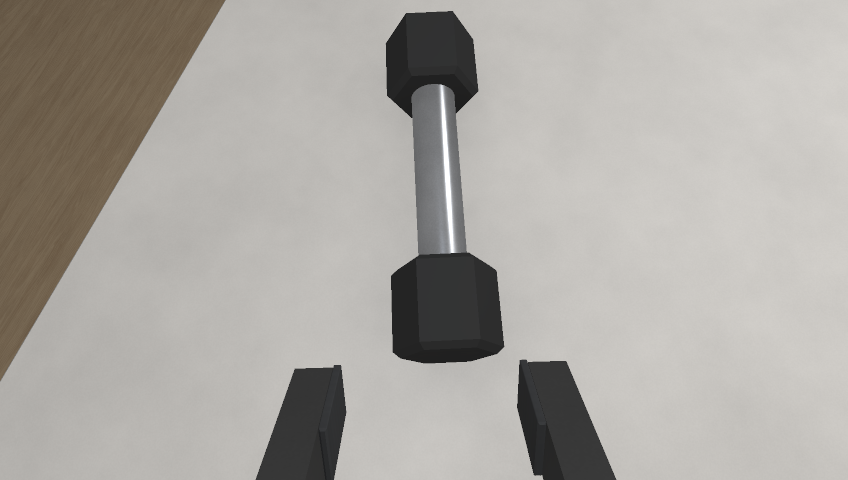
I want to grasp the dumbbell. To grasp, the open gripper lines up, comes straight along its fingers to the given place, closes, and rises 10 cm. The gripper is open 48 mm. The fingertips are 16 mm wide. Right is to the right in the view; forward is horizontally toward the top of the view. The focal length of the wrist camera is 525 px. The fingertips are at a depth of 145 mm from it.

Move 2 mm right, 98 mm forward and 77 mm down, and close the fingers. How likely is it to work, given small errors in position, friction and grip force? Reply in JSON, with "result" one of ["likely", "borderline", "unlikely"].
{"result": "unlikely"}
